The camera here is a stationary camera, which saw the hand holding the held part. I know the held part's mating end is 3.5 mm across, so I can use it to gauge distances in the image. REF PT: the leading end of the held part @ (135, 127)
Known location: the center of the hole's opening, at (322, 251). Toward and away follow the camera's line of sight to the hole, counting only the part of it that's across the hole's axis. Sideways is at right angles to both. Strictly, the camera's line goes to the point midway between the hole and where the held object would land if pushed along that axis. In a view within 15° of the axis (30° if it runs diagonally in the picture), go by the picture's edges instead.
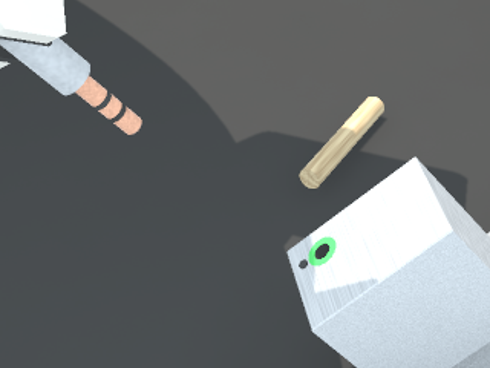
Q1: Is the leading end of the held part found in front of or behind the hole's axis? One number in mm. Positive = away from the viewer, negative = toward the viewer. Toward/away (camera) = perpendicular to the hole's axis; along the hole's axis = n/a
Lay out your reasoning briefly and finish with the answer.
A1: Tip at (135, 127), hole at (322, 251)
Gap along the axis ≈ 50.8 mm
Pushed straight in, it lands at (313, 279)
Its miss has a component of 11.8 px toward the viewer
Scale that way ≈ 3.17 px/mm
Offset = 11.8 / 3.17 = 3.7 mm
Answer: -3.7

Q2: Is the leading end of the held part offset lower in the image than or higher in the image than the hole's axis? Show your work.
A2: Tip at (135, 127), hole at (322, 251)
Gap along the axis ≈ 50.8 mm
Pushed straight in, it lands at (313, 279)
Its miss has a component of 27.4 px toward the bottom of the picture
Scale that way ≈ 5.04 px/mm
Offset = 27.4 / 5.04 = 5.4 mm
Answer: Lower
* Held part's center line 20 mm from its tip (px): (47, 55)
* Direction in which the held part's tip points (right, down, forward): [0.57, 0.50, 0.65]
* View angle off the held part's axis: 61°
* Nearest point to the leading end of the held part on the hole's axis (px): (149, 97)
